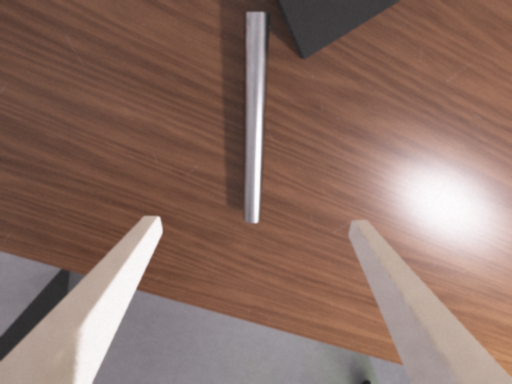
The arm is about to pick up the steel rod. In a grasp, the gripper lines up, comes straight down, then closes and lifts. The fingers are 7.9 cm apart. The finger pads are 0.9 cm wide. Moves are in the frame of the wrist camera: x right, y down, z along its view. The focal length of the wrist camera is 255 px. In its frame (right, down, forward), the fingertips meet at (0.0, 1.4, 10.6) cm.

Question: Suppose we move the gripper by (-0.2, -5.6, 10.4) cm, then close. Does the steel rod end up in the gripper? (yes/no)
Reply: no

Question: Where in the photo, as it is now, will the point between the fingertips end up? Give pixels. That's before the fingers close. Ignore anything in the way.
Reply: (253, 140)

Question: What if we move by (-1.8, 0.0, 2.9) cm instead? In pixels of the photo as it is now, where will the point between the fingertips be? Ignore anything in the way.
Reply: (221, 218)

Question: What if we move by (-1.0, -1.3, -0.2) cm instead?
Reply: (230, 194)

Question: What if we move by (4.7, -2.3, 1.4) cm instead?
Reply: (355, 173)

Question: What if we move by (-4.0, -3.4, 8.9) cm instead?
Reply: (203, 165)
